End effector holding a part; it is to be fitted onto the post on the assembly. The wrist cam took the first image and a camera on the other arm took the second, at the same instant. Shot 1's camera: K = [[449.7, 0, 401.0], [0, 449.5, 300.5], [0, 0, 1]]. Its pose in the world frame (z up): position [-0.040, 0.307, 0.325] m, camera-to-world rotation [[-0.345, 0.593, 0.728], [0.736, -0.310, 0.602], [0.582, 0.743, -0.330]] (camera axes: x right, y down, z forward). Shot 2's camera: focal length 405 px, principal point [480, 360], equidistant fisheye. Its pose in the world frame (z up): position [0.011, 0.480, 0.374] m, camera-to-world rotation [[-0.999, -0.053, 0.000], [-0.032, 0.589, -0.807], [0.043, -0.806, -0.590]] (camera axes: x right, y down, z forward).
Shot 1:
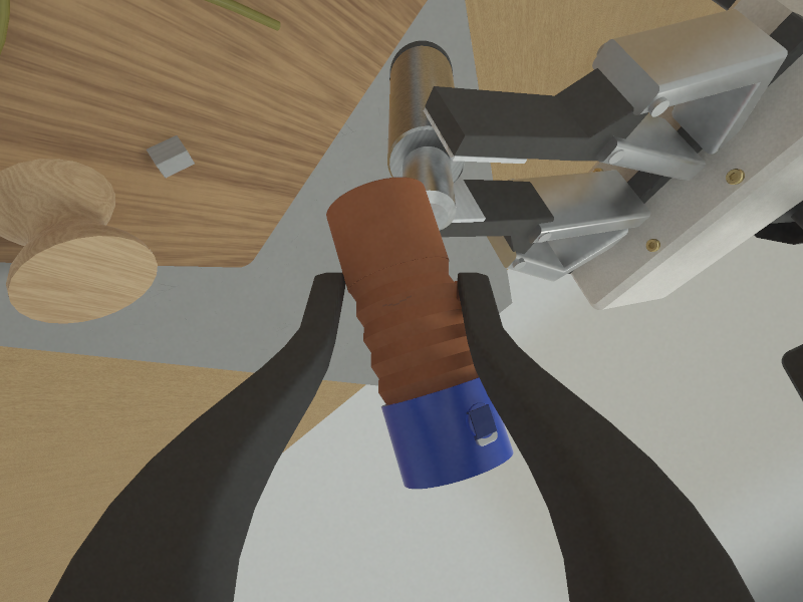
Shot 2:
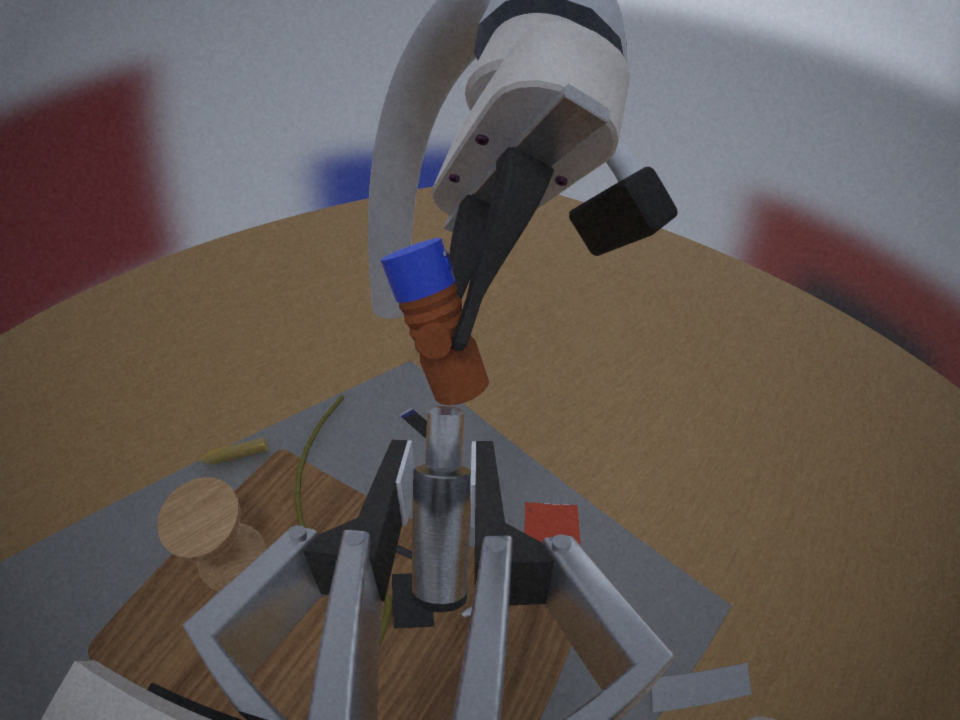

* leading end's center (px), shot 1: [375, 202]
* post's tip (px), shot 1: [429, 218]
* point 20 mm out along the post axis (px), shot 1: [433, 283]
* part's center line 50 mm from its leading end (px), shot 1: [450, 442]
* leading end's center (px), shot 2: [461, 389]
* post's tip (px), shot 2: [446, 407]
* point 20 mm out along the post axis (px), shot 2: [449, 348]
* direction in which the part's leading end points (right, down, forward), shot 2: [0.29, 0.87, 0.40]
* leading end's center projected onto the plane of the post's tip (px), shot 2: [461, 404]
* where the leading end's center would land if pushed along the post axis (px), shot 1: [376, 185]

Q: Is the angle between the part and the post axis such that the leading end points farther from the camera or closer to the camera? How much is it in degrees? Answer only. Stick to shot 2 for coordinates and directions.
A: farther, 26 degrees

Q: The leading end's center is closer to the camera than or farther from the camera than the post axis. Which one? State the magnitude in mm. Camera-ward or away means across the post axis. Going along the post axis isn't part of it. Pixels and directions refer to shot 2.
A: farther, 14 mm

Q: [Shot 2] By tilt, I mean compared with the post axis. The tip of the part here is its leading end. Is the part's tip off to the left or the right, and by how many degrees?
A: The right, 21°

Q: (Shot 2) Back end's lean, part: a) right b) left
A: b
